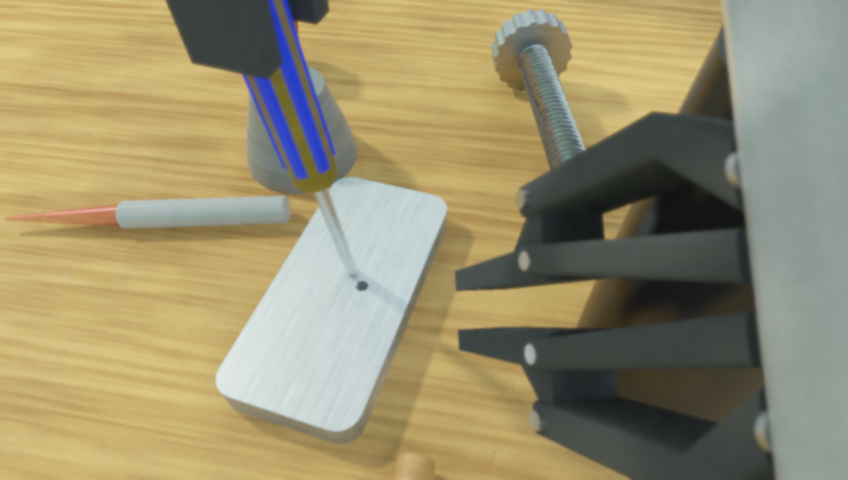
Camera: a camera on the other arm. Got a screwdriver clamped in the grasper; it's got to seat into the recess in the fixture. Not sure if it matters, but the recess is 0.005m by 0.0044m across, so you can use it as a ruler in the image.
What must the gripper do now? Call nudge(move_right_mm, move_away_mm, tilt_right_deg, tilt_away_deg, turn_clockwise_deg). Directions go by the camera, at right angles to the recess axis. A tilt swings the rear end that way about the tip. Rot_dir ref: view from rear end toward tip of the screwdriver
nudge(2.8, -7.0, 5, 4, -1)
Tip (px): [351, 269]
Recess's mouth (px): [362, 286]
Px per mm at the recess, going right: 2.8
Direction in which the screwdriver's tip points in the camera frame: [0.09, 0.57, 0.82]
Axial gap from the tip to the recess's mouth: 1 mm
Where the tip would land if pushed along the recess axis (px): [351, 272]
